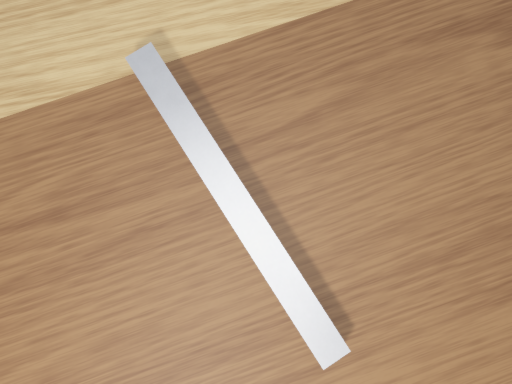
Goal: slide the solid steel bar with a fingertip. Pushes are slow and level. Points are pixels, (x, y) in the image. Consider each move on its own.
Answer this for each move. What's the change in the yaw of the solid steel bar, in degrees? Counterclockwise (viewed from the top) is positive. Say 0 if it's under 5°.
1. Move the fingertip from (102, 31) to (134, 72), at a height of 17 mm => 0
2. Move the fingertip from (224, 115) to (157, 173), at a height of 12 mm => 22
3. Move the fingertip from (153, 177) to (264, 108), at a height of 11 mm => -30
